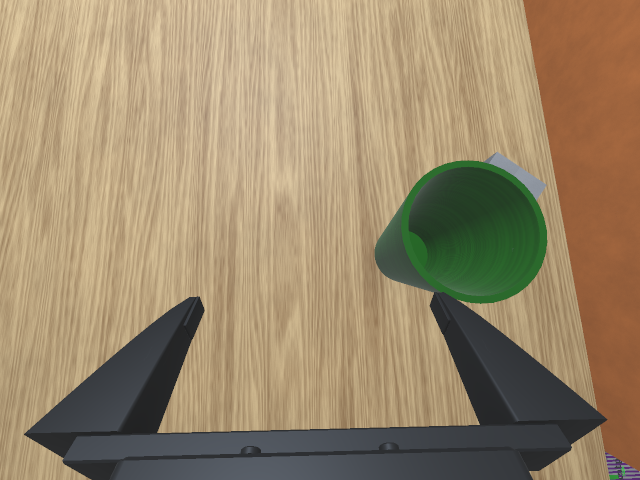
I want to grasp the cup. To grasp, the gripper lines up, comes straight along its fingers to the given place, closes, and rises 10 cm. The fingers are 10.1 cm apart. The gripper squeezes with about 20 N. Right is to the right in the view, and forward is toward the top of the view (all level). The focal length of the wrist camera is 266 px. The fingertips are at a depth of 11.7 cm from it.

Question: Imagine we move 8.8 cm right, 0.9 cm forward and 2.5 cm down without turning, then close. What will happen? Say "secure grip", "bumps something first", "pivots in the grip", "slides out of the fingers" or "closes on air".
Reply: slides out of the fingers

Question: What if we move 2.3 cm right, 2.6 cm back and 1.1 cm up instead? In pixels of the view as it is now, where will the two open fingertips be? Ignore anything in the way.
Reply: (245, 375) and (508, 369)

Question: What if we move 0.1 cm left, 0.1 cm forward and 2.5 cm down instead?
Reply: (221, 298) and (410, 295)
